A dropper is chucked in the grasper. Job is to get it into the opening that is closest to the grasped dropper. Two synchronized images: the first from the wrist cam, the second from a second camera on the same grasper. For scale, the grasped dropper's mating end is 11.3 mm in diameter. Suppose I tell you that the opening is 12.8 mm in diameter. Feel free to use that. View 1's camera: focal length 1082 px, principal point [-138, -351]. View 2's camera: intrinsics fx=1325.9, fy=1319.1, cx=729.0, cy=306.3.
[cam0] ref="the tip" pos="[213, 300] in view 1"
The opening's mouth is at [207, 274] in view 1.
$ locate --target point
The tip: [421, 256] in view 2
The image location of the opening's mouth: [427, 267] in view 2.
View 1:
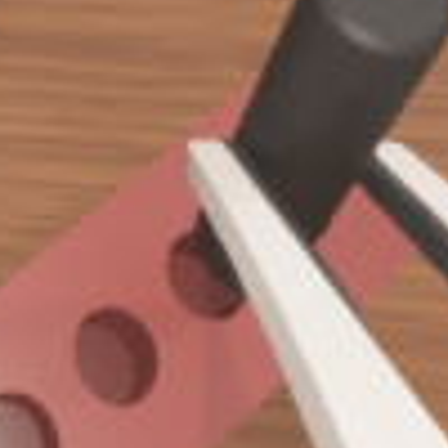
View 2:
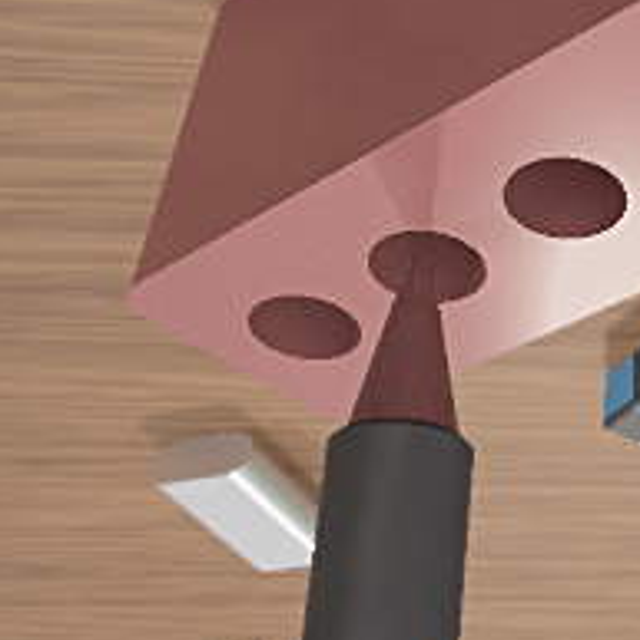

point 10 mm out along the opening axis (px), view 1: [223, 262]
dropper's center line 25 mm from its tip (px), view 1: [251, 232]
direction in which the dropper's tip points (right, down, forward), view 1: [0.00, 0.77, 0.64]
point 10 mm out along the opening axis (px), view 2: [416, 342]
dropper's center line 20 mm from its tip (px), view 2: [402, 434]
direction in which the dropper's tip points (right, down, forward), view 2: [-0.01, -0.90, 0.43]
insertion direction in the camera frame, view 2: [-0.02, -0.80, 0.60]
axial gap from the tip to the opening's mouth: 1.5 mm
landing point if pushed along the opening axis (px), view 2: [422, 245]
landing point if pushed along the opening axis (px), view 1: [211, 302]

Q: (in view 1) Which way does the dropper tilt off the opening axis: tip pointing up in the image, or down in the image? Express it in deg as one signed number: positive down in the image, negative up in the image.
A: 12

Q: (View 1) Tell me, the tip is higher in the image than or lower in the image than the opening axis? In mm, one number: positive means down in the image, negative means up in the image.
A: 3.8

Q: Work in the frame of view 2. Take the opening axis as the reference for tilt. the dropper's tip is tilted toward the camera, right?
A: yes

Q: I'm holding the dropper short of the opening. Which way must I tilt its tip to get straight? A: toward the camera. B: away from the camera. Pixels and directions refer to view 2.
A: B
